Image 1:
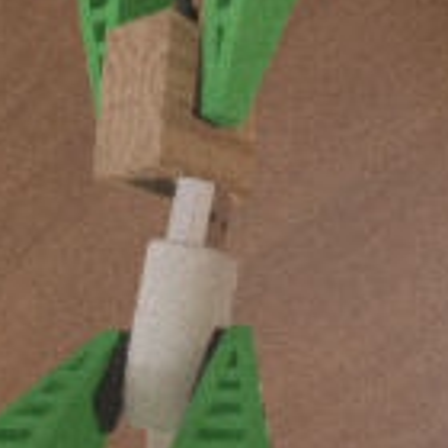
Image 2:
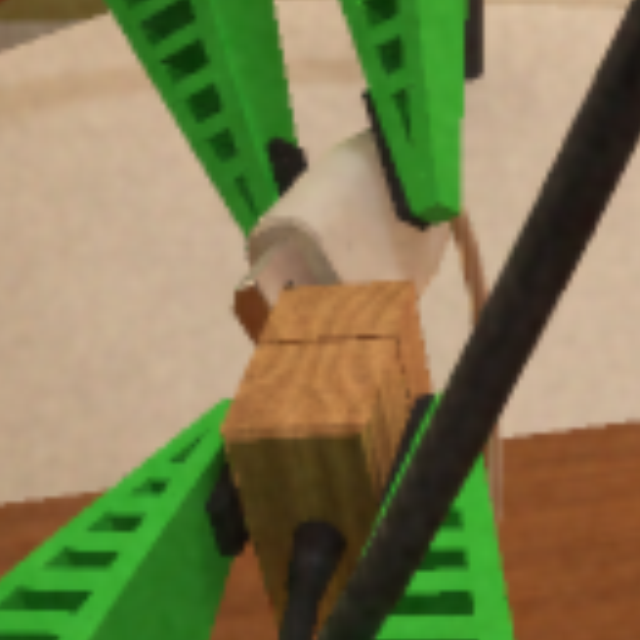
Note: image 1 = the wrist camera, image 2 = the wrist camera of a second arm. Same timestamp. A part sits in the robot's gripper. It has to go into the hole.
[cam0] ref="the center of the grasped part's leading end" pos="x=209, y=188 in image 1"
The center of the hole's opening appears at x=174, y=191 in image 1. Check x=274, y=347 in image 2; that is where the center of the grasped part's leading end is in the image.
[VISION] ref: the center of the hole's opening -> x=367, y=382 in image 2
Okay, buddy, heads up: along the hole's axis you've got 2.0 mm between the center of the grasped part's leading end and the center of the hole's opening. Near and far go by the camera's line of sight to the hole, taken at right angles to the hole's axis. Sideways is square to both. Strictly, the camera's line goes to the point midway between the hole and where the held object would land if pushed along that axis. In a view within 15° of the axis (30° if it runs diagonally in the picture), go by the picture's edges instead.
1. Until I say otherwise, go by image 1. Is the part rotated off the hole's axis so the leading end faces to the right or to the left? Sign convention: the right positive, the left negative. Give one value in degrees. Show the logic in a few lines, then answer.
Leading end at x=209, y=188
30 mm back along its center line: x=169, y=404
If it were straight, that would be at x=203, y=406
The difference has a component of 34.5 px to the left
At about 7.33 px/mm, that's 34.5 / 7.33 = 4.7 mm
Its rear end leans asin(4.7 / 30) = 9° that way, so its leading end points to the right
So: +9

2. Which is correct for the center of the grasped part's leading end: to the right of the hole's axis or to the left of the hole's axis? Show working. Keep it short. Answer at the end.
Leading end at x=209, y=188, hole at x=174, y=191
Gap along the axis ≈ 2.0 mm
Pushed straight in, it lands at x=210, y=174
Its miss has a component of 34.7 px to the right
Scale that way ≈ 6.9 px/mm
Offset = 34.7 / 6.9 = 5.0 mm
So: Right

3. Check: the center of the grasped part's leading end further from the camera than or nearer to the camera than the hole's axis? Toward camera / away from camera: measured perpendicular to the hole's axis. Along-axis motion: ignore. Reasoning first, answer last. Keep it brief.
Image 1: leading end at x=209, y=188, hole at x=174, y=191
Image 2: leading end at x=274, y=347, hole at x=367, y=382
Let g be the gap along the axis, d the offset away from image 1's camera, and s the offset to the right in image 1
s ≈ 5.0 mm
In image 1 it looks -0.6 mm out along the axis: 0.96 g + 0.3 d - 0.01 s = -0.6
In image 2 it looks -9.8 mm across the axis (right is positive): 0.9 d - 0.43 s = -9.8
Solving: g = 2.1 mm, d = -8.5 mm
So: Nearer

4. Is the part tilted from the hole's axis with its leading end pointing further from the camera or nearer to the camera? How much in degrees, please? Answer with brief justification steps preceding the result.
If it were straight, the part would be seen about 73° from end-on
It's seen about 80° from end-on
Its rear end leans 80 - 73 = 7° further from the camera, so its leading end points nearer to the camera
So: Nearer, 7 deg

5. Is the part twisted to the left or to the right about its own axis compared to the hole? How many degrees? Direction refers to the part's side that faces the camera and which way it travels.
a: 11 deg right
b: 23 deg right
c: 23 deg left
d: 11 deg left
b

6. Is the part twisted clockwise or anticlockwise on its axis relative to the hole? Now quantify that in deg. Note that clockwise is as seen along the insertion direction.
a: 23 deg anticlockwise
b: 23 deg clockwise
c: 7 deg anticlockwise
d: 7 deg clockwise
b
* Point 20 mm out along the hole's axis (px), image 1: x=168, y=326
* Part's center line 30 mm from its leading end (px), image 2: x=385, y=207
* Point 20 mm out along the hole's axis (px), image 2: x=400, y=280
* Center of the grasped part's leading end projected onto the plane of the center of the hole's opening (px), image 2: x=269, y=358

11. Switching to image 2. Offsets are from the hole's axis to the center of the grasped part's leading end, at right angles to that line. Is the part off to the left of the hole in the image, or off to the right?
It's off to the left.
